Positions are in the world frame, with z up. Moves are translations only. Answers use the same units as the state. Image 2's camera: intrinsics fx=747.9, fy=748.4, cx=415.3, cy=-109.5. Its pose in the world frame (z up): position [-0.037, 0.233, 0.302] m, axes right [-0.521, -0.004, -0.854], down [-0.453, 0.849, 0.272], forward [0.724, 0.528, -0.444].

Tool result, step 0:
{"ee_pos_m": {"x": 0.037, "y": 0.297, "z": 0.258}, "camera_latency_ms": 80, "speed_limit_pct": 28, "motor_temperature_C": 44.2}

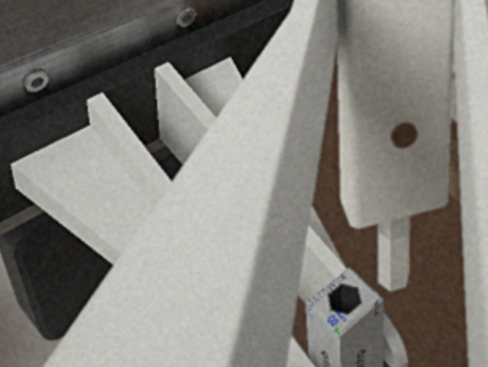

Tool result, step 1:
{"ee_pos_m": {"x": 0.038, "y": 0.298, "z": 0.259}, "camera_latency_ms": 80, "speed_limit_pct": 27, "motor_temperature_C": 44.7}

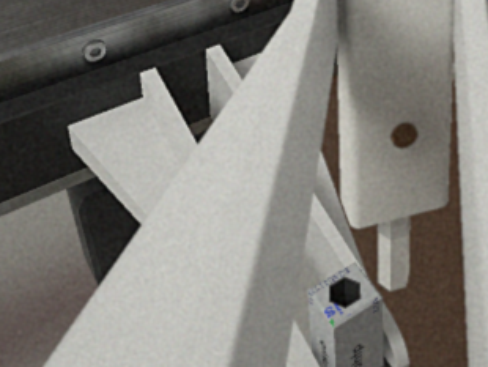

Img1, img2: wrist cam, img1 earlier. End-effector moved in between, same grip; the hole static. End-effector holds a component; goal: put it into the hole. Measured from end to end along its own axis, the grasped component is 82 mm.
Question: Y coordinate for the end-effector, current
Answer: 0.298 m
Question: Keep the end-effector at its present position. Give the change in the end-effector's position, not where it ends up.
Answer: {"x": 0.000, "y": 0.000, "z": 0.000}
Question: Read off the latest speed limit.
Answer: 27%
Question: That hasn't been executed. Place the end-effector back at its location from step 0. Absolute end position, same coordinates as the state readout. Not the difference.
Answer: {"x": 0.037, "y": 0.297, "z": 0.258}
